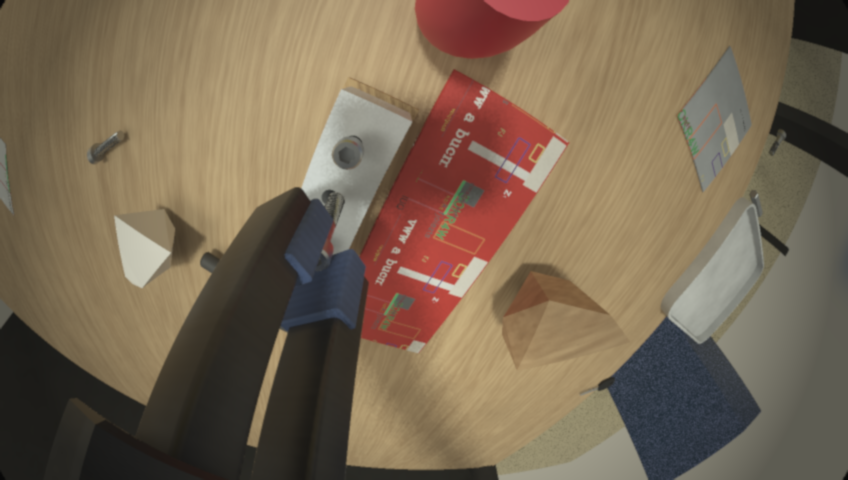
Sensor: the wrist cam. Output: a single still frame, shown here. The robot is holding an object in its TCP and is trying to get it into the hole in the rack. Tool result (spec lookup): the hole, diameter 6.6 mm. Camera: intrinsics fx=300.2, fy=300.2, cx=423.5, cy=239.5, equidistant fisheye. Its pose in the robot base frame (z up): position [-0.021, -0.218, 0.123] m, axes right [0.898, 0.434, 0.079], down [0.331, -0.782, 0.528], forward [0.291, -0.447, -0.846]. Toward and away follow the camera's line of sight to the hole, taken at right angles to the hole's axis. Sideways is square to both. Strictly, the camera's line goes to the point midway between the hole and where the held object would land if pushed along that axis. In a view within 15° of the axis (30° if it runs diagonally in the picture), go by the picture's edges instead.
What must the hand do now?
Tilt the object's rear end 8 deg closer to the camera, pivoting on its leading end. Move the object 2.4 mm left and 3.4 mm farther from the camera. Then guide it straight in.

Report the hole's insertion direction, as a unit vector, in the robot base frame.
[0.00, 0.00, -1.00]

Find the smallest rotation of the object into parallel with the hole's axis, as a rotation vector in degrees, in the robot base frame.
[-8, 0, 0]
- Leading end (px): (337, 199)
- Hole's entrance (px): (330, 198)
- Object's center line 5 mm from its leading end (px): (333, 207)
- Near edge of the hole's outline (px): (333, 190)
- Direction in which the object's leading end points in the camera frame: [-0.01, -0.62, 0.78]
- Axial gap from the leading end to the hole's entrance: 5.4 mm
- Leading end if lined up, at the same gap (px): (327, 204)
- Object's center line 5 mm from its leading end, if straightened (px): (334, 205)
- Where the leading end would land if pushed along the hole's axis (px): (339, 192)
